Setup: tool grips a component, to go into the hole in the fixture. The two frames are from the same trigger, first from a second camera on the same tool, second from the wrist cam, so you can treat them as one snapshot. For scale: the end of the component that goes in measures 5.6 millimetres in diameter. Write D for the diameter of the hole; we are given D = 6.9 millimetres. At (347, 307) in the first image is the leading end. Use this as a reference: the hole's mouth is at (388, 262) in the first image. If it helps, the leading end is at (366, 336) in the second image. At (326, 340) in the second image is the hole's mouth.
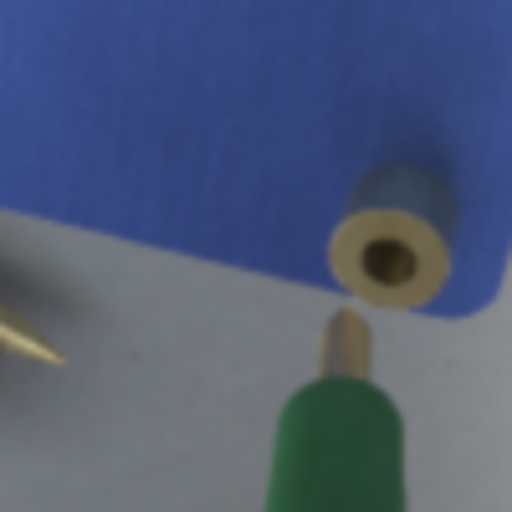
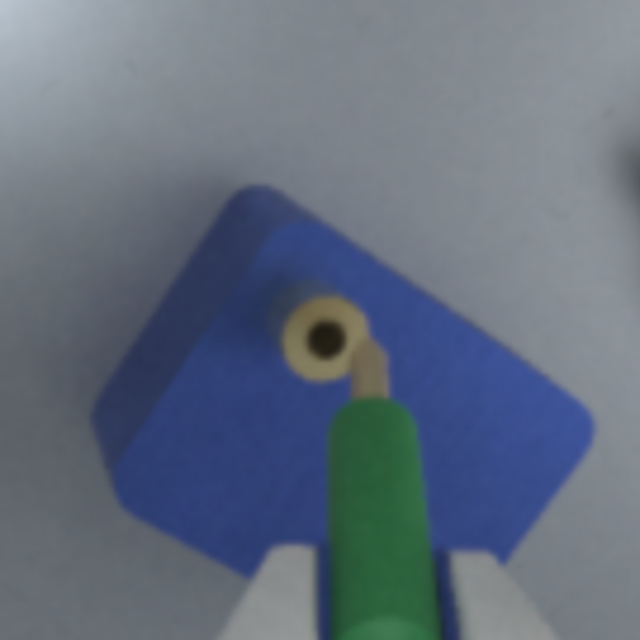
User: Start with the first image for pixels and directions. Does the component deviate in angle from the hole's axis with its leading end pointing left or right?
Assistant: left

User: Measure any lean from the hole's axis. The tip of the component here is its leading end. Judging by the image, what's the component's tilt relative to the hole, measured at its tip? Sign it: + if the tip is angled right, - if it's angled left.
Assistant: -6°

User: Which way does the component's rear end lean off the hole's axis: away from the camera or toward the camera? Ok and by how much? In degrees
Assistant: toward, 16°

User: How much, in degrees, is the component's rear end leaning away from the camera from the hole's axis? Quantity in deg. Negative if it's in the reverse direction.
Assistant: -16

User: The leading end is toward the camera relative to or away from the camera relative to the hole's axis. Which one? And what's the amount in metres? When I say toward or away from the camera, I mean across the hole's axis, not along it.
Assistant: away, 0.005 m

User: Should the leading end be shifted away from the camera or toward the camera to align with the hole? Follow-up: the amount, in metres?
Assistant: toward, 0.005 m

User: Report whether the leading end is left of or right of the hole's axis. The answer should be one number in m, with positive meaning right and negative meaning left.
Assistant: -0.003

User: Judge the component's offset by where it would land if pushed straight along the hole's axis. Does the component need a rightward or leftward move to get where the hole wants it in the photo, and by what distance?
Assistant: Rightward, 3 mm
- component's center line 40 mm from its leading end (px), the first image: (338, 469)
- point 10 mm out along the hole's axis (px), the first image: (373, 311)
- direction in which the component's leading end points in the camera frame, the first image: [-0.05, -0.31, 0.95]
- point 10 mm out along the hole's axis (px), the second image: (343, 357)
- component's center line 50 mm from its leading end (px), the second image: (376, 500)
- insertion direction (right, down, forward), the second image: [-0.24, -0.37, 0.90]
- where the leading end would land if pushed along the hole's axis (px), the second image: (357, 328)
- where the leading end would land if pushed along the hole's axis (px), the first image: (355, 284)
